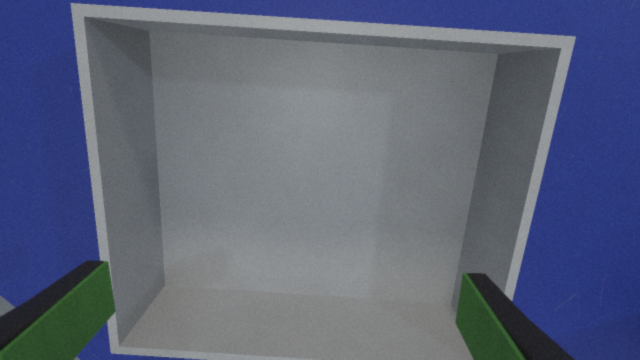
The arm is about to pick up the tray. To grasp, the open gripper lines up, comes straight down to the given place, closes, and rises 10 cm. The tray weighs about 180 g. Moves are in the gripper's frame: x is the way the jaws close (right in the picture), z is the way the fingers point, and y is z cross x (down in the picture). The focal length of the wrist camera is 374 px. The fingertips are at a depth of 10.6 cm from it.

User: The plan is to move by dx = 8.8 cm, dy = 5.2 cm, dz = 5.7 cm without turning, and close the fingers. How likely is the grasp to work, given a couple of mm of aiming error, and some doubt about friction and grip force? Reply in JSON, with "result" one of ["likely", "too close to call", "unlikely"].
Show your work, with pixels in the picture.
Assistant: Open fingertips: (381, 323) and (593, 331)
Their height above the table: 4.1 cm
Way in: clear.
The fingers overlap it by 1.2 cm from their tips.
Width at the pads: 0.4 cm
Once gripped, the pads press on it head-on.
Weight: about 180 g
Center of mass: (314, 189), 9.8 cm horizontally from the middle of where it's gripped
The pads can hold that.
Answer: {"result": "likely"}

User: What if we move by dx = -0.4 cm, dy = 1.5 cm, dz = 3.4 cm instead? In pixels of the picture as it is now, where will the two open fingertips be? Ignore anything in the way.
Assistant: (156, 270) and (412, 279)

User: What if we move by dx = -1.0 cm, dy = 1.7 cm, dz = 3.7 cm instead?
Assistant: (143, 272) and (394, 280)
